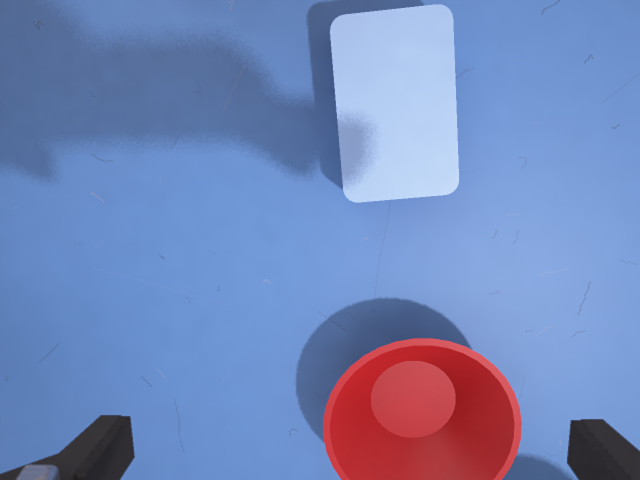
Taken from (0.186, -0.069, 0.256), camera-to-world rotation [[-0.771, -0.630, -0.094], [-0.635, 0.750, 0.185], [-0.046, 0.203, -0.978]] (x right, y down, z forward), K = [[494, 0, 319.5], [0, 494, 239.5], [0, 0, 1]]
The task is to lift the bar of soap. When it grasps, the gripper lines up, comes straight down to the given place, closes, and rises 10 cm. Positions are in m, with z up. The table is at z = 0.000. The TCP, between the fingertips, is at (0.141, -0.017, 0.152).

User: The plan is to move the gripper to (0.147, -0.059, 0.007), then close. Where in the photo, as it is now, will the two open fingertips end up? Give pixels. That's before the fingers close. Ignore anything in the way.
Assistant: (288, 204) and (490, 201)

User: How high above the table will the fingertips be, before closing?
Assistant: 0.007 m

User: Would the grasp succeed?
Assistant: No

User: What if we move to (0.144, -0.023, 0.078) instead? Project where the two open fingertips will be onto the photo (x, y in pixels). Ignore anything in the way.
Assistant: (216, 304) and (484, 304)

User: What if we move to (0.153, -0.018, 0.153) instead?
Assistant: (93, 401) and (532, 404)
